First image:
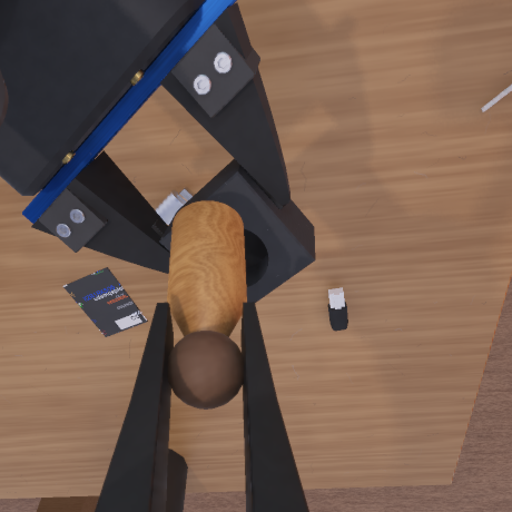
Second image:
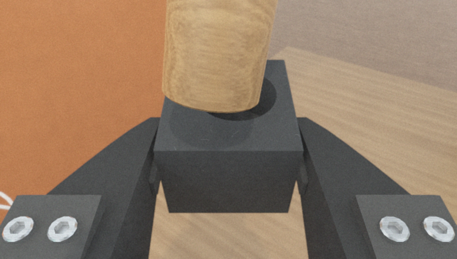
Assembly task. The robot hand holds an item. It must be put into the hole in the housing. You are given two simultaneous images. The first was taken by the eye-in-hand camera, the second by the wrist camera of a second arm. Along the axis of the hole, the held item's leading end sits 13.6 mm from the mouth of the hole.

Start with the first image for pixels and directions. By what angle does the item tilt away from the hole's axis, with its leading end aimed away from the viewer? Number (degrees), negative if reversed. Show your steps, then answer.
Leading end at (208, 227)
50 mm back along its center line: (206, 362)
If it were straight, that would be at (173, 310)
The difference has a component of 47.4 px away from the viewer
At about 3.25 px/mm, that's 47.4 / 3.25 = 14.6 mm
Its back end leans asin(14.6 / 50) = 17° that way, so its leading end points toward the viewer
Final answer: -17

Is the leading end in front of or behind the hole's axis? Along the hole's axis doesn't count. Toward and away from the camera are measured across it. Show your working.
The first image: leading end at (208, 227), hole at (234, 259)
The second image: leading end at (210, 94), hole at (236, 93)
Let g be the gap along the axis, d the offset away from the first image's camera, and s the offset to the right in the first image
s ≈ -11.8 mm
In the first image it looks -7.3 mm out along the axis: 0.45 g + 0.89 d + 0.06 s = -7.3
In the second image it looks -0.5 mm out along the axis: 0.78 g + 0.33 d + 0.53 s = -0.5
Solving: g = 13.4 mm, d = -14.2 mm
Final answer: In front

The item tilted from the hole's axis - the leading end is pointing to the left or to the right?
Left

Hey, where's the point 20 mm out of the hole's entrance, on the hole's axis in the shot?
(227, 286)

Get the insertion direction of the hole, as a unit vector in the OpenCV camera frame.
[0.14, -0.56, 0.82]

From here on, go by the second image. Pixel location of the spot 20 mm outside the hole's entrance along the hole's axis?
(237, 31)

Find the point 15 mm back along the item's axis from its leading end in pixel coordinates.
(218, 28)

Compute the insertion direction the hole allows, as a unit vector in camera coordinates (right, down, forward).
[0.00, 0.70, 0.71]

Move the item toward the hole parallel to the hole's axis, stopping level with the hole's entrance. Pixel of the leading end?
(212, 134)

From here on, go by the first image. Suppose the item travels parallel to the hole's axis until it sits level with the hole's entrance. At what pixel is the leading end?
(214, 212)
